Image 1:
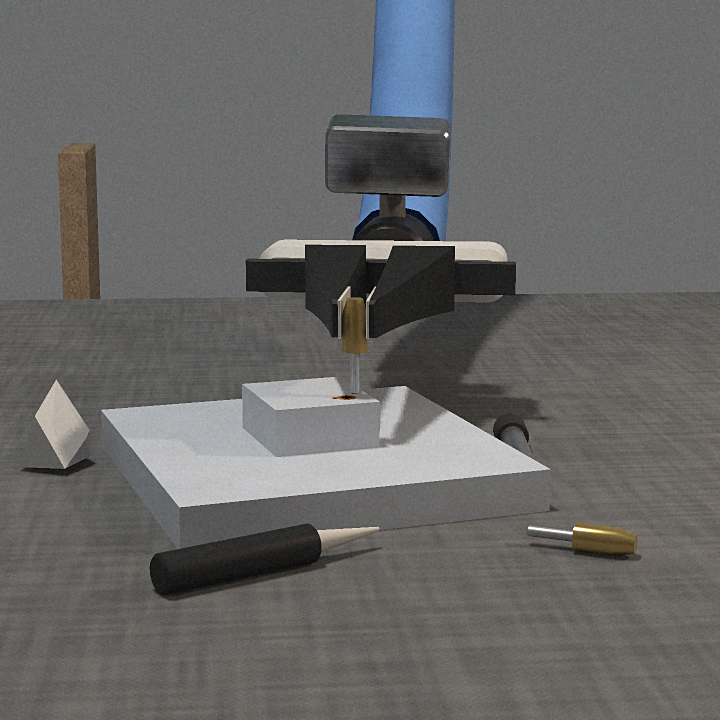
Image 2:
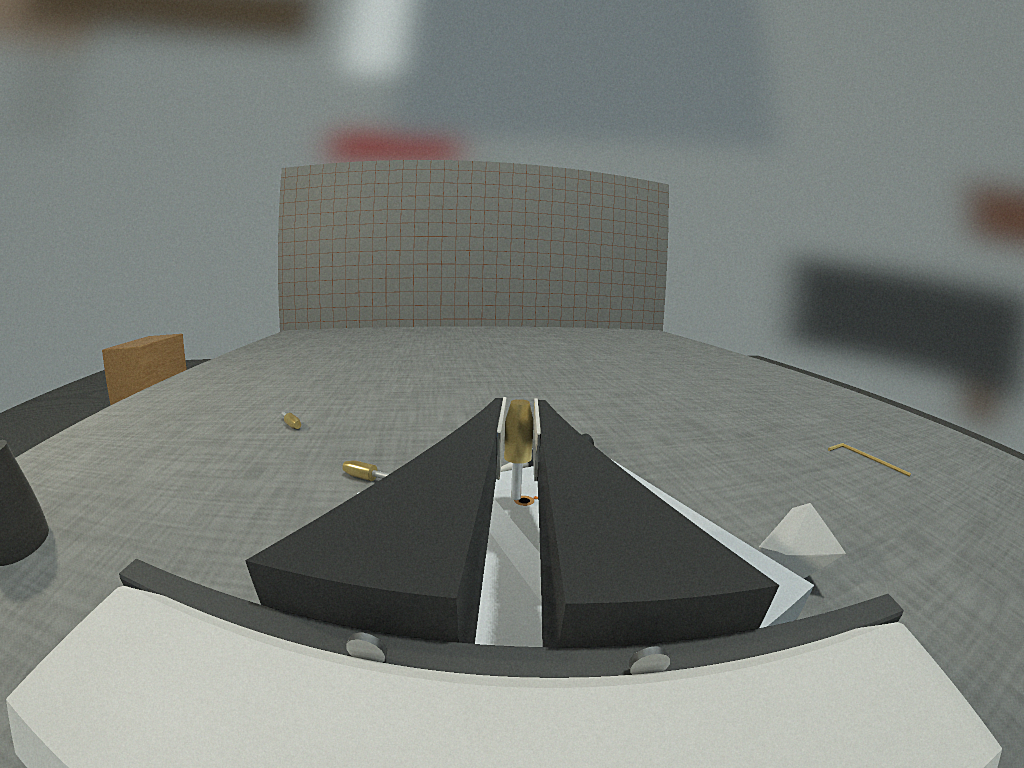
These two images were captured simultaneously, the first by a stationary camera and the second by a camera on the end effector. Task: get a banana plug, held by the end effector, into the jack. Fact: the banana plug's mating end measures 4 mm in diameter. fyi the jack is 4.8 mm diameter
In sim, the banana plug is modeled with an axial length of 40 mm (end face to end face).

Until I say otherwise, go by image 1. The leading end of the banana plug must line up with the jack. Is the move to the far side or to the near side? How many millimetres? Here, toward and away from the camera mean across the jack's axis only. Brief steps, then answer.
Image 1: lower end at [355, 393], jack at [346, 397]
Image 2: lower end at [515, 498], jack at [524, 500]
Let g be the gap along the axis, d the offset away from image 1's camera, and s the offset to the right in image 1
s ≈ 3.5 mm
In image 1 it looks 1.7 mm out along the axis: 0.97 g + 0.23 d = 1.7
In image 2 it looks 0.7 mm out along the axis: 0.86 g - 0.5 d - 0.07 s = 0.7
Solving: g = 1.6 mm, d = 0.8 mm
=> near side, 0.8 mm
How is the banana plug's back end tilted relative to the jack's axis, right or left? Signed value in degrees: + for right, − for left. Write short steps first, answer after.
Lower end at [355, 393]
30 mm back along its center line: [354, 322]
If it were straight, that would be at [355, 322]
The difference has a component of 0.6 px left
At about 2.41 px/mm, that's 0.6 / 2.41 = 0.2 mm
Its back end leans asin(0.2 / 30) = 0° that way
=> 0
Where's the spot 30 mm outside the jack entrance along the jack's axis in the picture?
[346, 327]
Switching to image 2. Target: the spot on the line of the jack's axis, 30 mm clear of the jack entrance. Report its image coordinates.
[527, 431]
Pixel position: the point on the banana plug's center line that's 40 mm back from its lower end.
[520, 402]
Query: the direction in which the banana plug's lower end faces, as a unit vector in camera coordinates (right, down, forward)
[-0.04, 0.97, 0.25]
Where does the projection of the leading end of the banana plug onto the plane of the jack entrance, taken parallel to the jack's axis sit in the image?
[515, 501]
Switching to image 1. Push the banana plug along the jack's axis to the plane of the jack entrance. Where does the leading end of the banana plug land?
[355, 397]
